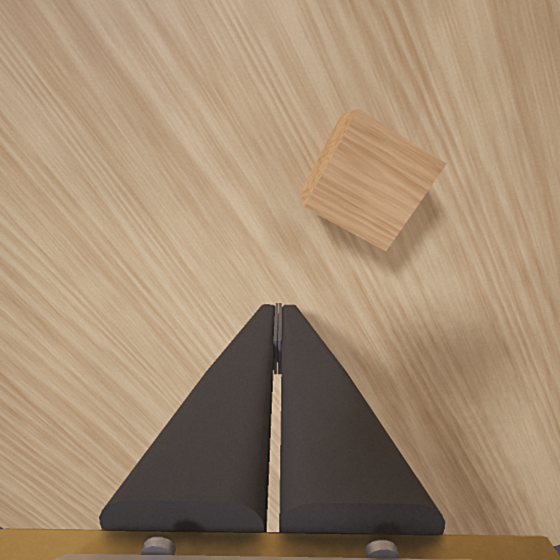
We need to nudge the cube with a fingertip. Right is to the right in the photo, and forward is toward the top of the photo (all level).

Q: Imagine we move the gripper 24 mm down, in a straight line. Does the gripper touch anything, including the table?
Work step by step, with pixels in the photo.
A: Path of the gripper's tip: (278, 318) to (279, 292)
Height above the table: 16 mm to -8 mm
After 16 mm, a finger hits the table at (281, 285).
Answer: Yes

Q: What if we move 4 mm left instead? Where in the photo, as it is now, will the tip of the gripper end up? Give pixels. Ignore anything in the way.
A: (267, 319)

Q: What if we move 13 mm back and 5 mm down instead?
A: (279, 338)
